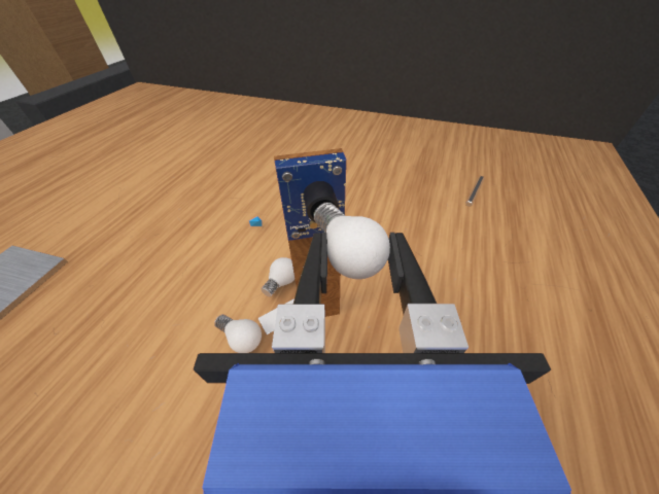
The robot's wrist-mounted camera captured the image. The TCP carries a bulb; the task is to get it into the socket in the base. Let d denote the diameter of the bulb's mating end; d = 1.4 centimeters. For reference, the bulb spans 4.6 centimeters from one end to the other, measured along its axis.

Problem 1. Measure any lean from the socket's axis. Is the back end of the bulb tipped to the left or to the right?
right

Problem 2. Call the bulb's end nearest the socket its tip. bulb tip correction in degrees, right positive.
20

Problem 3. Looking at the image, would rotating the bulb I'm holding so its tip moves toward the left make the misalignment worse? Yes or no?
Yes
